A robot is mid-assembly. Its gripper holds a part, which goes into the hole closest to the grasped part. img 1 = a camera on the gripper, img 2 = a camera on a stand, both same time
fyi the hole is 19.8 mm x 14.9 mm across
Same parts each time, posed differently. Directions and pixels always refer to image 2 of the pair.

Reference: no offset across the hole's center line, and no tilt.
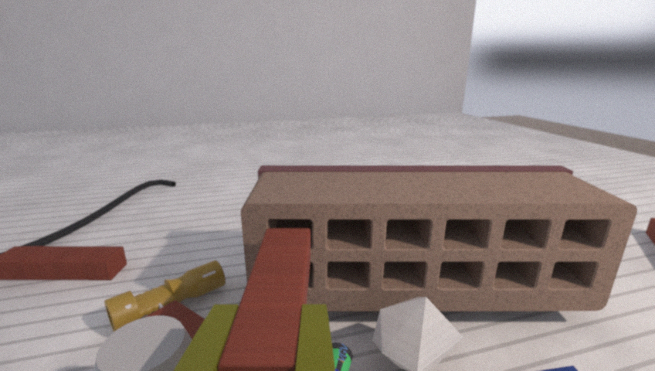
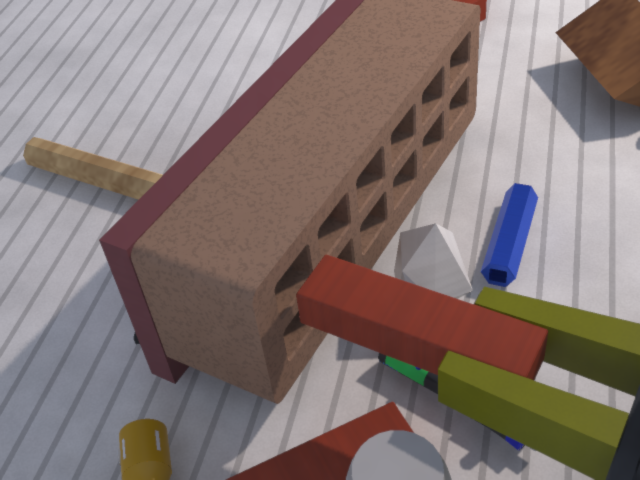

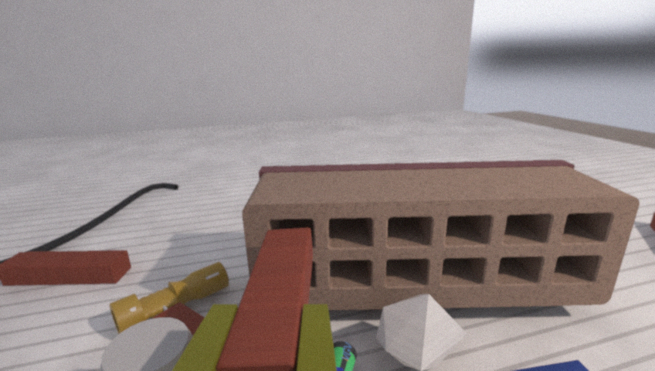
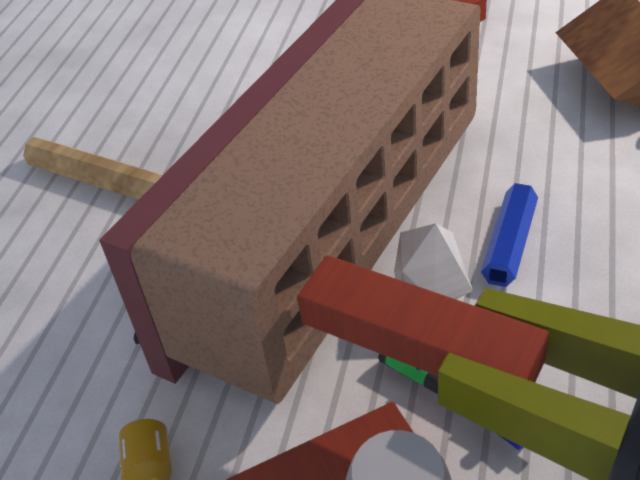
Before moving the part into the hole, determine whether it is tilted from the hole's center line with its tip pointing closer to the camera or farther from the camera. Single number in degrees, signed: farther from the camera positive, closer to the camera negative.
+1
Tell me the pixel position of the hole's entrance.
(294, 281)
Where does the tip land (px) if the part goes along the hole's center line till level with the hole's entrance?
(294, 281)
